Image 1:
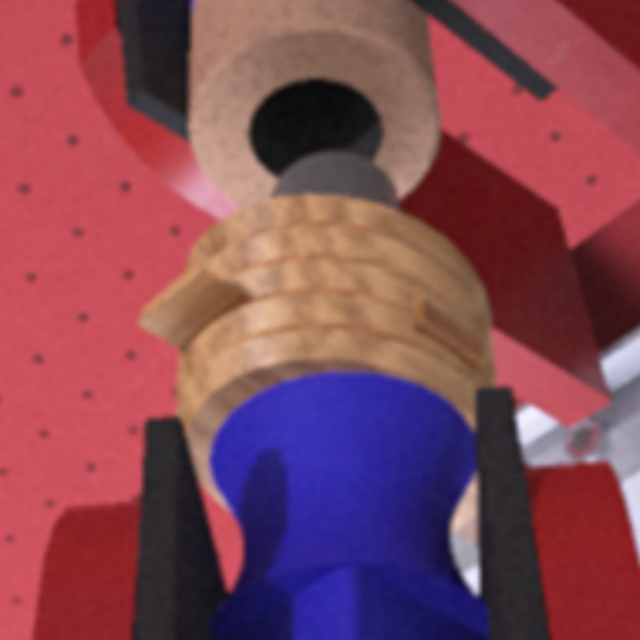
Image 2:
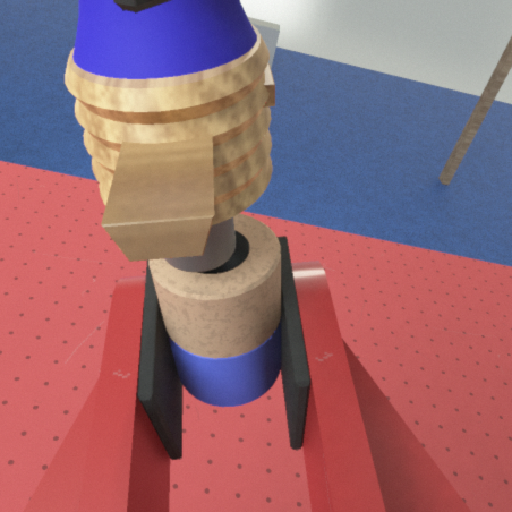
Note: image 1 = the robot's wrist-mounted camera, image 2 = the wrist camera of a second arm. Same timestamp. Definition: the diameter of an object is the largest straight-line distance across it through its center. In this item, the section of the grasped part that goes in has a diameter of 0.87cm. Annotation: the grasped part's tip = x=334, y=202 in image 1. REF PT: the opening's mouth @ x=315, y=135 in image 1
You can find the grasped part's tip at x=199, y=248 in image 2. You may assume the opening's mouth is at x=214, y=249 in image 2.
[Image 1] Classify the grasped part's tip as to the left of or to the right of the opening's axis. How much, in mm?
Right, 1.0 mm

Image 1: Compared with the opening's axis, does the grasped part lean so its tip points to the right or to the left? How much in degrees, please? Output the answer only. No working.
Right, 1°

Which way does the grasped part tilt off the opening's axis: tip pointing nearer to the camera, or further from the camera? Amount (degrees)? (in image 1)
Further, 1°

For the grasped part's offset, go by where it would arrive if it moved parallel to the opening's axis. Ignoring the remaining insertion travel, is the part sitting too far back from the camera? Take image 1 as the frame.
Yes.
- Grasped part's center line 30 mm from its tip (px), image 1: x=348, y=565
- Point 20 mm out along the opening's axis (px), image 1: x=327, y=358
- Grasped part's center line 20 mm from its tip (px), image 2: x=171, y=75
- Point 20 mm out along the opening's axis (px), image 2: x=193, y=94
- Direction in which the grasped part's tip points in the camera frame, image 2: [0.06, 0.72, 0.69]
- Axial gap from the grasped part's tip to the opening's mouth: 3.0 mm
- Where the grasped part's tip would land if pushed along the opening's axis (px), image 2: x=202, y=266
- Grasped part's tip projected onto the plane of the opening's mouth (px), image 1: x=332, y=172

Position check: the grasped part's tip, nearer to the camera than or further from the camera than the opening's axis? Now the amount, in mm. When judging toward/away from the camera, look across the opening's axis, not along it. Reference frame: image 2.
Nearer, 2.9 mm

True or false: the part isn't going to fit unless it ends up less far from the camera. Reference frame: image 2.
False
